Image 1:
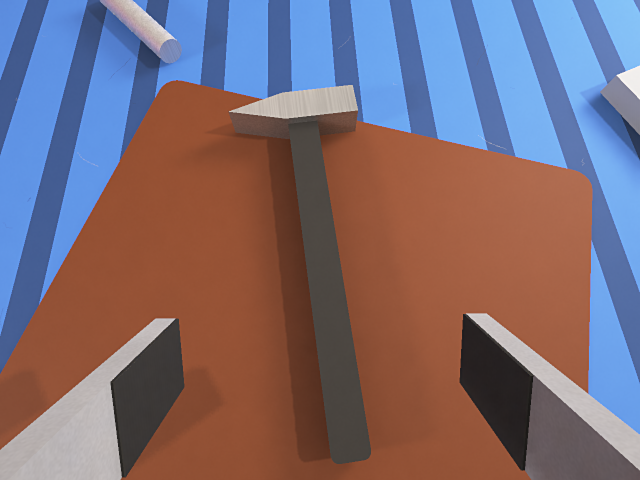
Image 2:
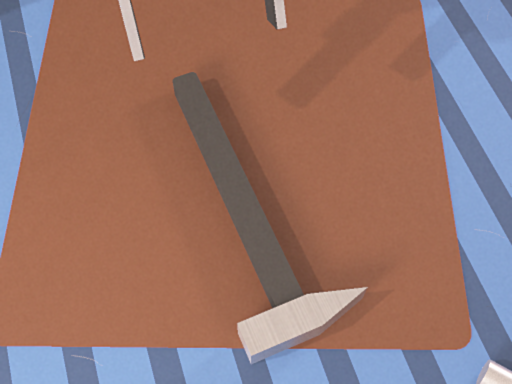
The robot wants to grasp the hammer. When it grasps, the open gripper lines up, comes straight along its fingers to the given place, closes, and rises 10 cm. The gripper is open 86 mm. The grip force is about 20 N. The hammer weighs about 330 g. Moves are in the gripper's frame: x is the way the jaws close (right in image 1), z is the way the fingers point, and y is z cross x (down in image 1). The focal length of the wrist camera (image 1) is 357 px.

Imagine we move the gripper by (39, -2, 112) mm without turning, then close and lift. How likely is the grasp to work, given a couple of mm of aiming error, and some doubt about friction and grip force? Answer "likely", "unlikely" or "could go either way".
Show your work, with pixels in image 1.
Open fingertips: (313, 262) and (452, 259)
Their height above the table: 11 mm
Way in: a finger hits the hammer at (311, 285).
Answer: unlikely

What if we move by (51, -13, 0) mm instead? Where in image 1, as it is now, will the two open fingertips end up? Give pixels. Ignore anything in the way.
(348, 310) and (633, 305)

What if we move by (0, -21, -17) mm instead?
(149, 305) and (491, 300)

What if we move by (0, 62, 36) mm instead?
(224, 446) and (421, 443)
